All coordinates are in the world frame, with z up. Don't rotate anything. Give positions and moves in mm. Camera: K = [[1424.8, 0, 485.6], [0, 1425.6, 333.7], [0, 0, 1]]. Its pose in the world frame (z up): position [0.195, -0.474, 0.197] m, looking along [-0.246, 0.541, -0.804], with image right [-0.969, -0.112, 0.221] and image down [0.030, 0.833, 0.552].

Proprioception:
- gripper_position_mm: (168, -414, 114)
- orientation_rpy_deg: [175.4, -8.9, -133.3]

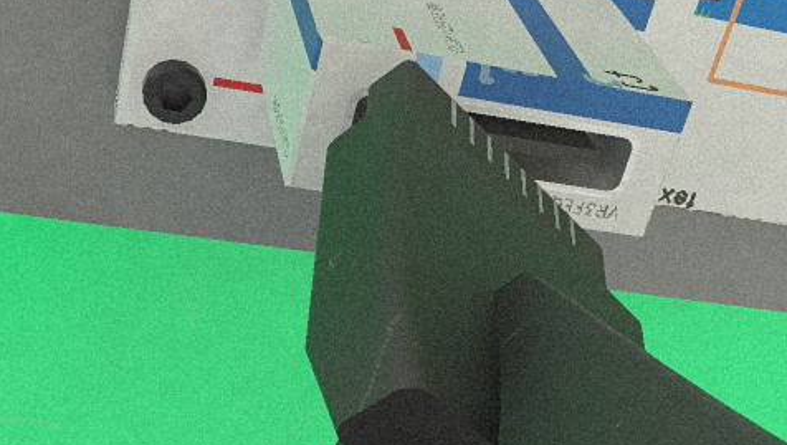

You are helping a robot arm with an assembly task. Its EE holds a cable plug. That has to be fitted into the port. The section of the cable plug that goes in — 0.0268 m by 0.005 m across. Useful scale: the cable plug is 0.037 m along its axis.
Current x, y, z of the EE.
(168, -414, 114)
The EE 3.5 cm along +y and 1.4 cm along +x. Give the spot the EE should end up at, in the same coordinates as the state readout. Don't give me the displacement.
(182, -379, 114)
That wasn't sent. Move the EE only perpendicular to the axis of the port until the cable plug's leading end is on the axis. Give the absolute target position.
(165, -411, 114)
